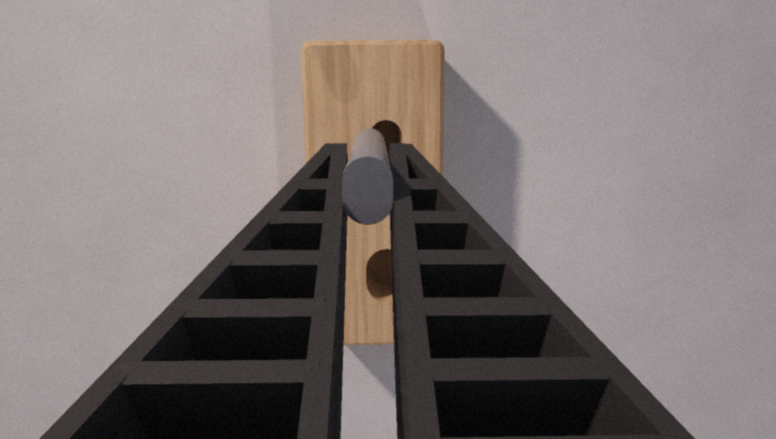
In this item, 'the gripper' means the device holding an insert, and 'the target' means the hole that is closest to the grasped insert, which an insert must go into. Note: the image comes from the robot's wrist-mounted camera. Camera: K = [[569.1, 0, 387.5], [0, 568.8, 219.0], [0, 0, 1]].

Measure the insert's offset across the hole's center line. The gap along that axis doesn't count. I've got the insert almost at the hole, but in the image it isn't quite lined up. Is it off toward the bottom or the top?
bottom

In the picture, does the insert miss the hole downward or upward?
It misses downward in the picture.

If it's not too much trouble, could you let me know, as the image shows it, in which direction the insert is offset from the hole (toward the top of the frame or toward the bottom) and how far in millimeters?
Toward the bottom of the frame, 1 mm

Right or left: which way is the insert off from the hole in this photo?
It's off to the left.

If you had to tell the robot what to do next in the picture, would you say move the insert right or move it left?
I'd say move it right.

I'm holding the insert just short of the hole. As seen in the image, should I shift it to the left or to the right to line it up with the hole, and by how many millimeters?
To the right, 6 mm
